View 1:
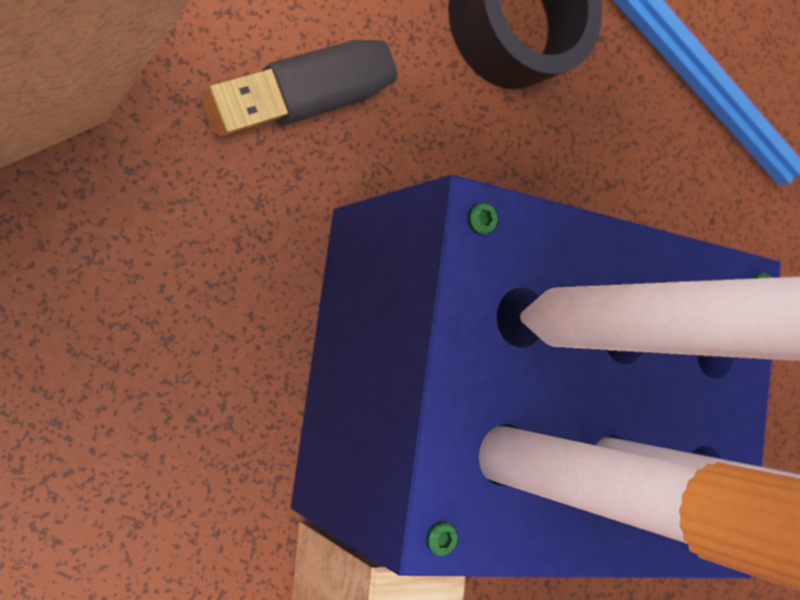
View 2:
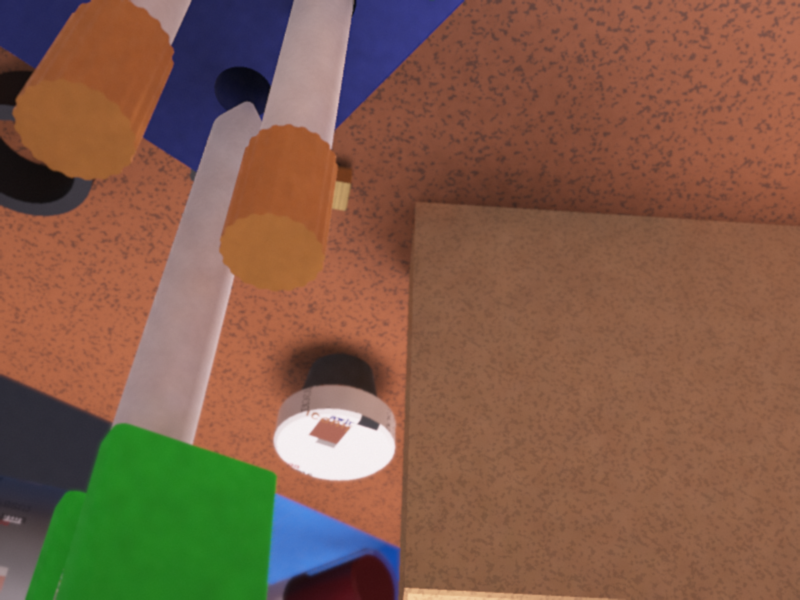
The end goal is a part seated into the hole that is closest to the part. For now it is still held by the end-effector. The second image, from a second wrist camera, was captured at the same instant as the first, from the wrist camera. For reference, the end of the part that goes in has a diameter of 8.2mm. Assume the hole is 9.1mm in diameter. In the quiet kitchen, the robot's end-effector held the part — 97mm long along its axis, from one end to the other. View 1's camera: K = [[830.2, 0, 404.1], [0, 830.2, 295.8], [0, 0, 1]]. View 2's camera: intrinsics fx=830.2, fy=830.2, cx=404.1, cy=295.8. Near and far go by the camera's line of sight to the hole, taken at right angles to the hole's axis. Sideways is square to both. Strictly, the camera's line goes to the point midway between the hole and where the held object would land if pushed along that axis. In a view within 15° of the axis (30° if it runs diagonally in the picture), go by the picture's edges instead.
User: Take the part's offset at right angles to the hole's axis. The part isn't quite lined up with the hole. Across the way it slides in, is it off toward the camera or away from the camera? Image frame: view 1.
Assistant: toward

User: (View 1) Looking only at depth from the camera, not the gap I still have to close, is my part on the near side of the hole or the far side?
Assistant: It's on the near side.

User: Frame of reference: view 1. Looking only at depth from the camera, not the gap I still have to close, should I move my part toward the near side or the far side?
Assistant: Toward the far side.
